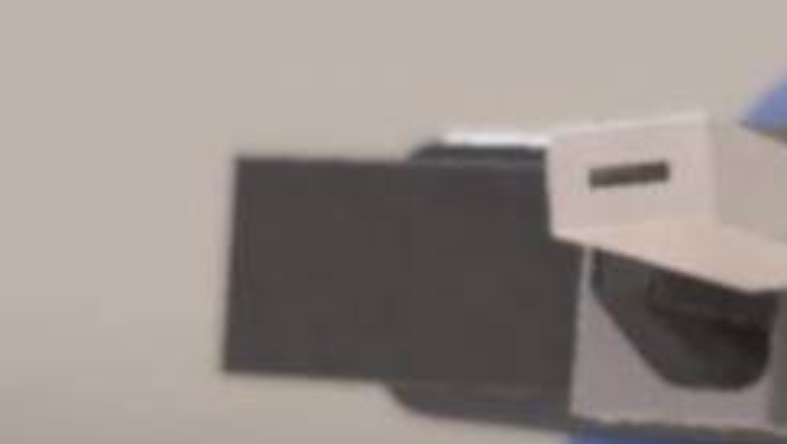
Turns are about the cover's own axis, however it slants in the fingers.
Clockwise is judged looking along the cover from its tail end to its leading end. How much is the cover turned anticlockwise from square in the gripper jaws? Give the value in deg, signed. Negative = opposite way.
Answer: -7
